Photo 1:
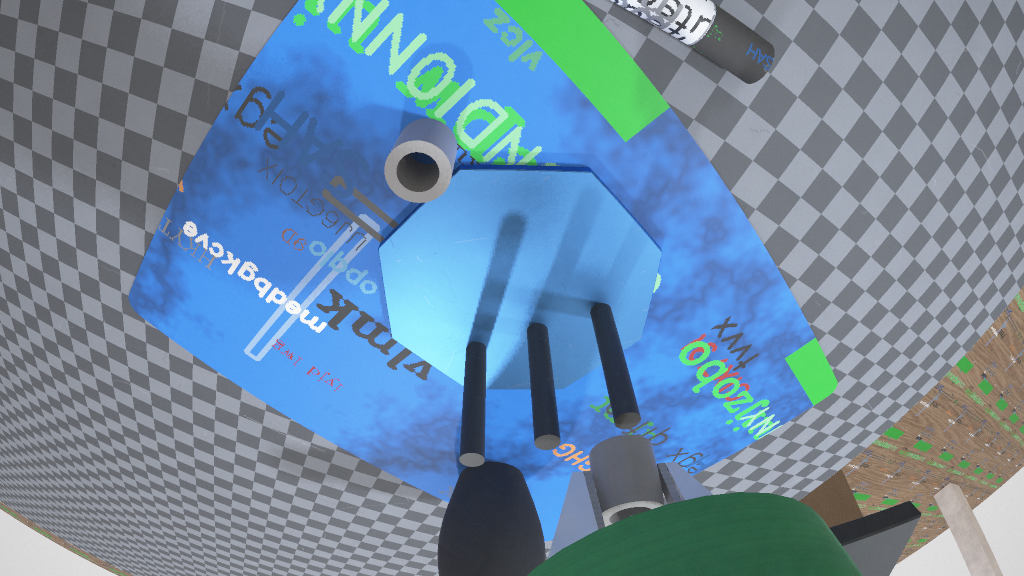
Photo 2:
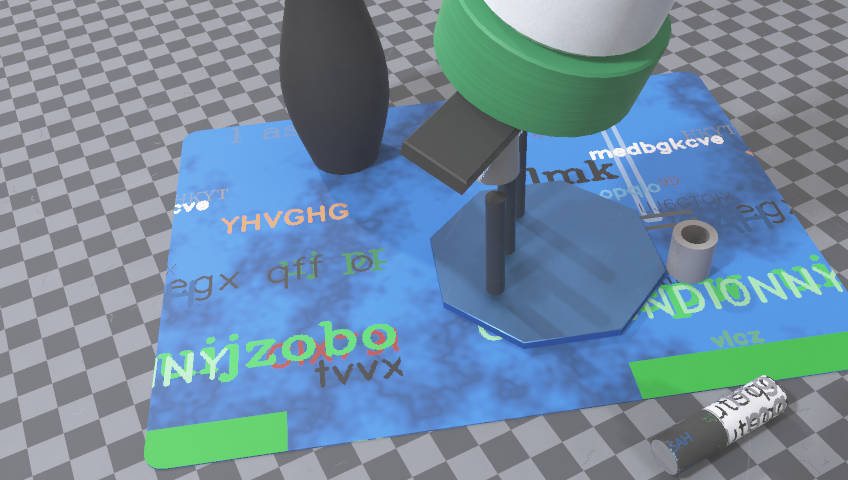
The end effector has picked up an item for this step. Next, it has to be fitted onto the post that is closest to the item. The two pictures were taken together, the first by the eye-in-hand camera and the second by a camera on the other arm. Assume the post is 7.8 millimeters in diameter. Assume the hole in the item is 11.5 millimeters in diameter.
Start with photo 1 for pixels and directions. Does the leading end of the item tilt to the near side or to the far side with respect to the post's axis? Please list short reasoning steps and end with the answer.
If it were straight, the item would be seen about 57° from end-on
It's seen about 60° from end-on
Its rear end leans 60 - 57 = 3° to the far side, so its leading end points to the near side
Answer: near side
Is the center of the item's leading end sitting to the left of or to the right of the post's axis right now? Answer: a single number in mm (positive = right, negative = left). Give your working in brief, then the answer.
Leading end at [620, 451], post at [627, 421]
Gap along the axis ≈ 9.1 mm
Pushed straight on, it lands at [615, 426]
Its miss has a component of 13.1 px left
Scale that way ≈ 3.49 px/mm
Offset = 13.1 / 3.49 = 3.8 mm
Answer: -3.8
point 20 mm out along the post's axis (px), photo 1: [641, 479]
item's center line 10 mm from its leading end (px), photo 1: [626, 483]
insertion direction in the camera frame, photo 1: [-0.02, -0.59, 0.81]
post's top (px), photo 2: [495, 197]
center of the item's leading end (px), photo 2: [495, 171]
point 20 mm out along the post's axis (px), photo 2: [495, 154]
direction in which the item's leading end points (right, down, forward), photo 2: [0.09, 0.75, 0.65]
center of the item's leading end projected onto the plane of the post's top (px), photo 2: [495, 190]
